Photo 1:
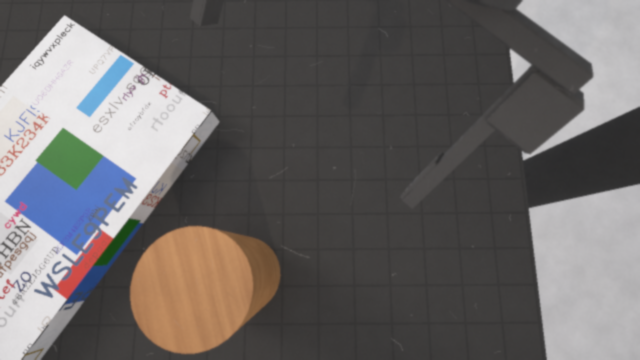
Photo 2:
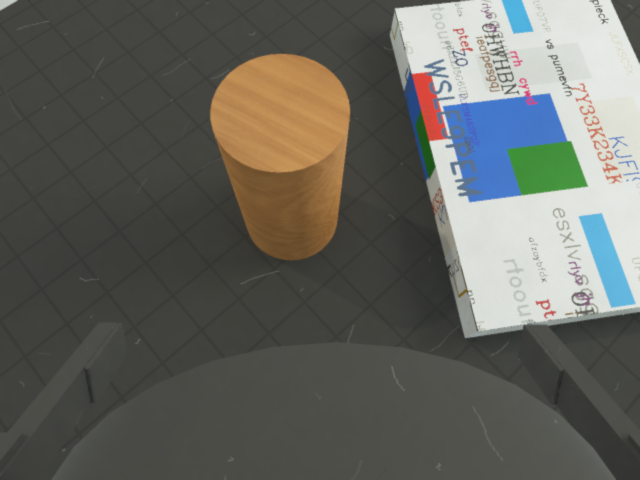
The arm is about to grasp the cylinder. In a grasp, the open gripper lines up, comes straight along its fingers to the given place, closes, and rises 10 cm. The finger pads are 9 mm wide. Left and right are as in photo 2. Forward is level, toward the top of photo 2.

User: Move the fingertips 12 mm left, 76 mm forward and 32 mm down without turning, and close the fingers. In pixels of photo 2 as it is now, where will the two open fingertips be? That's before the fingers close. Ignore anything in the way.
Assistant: [152, 142] and [425, 145]

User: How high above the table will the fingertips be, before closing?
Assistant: 77 mm

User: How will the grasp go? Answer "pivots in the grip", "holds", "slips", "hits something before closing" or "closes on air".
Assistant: holds
